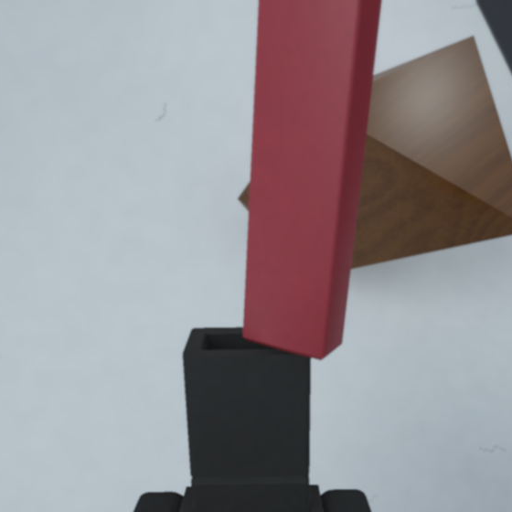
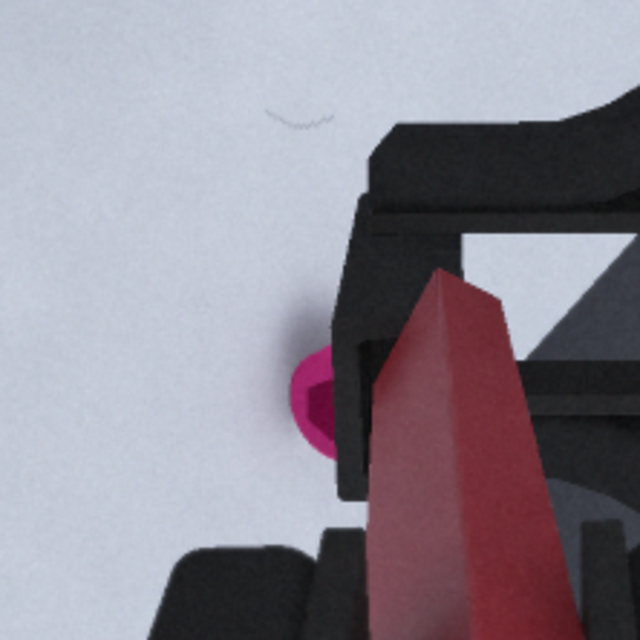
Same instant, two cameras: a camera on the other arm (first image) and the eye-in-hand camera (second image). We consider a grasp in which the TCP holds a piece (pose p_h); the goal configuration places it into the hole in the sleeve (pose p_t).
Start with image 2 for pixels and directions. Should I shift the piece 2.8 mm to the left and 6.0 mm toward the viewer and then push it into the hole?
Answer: Not yet. That move goes the wrong way. Swing the piece's back end 4° away from the viewer, pivoting on its tip. Turn it 30° anticlockwise, as seen from its back end. Shift the piece 2.8 mm to the left and 6.0 mm away from the viewer. Then slide it straight in.
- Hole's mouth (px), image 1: (247, 340)
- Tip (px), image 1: (292, 343)
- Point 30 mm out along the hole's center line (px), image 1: (241, 98)
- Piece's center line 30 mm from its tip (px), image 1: (312, 90)
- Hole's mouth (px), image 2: (399, 408)
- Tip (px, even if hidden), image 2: (437, 342)
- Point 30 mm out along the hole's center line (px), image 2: (385, 570)
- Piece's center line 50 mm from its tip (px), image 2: (457, 575)
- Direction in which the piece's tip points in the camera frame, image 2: [-0.10, -0.08, 0.99]
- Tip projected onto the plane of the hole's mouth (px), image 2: (437, 340)
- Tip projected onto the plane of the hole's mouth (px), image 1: (292, 348)
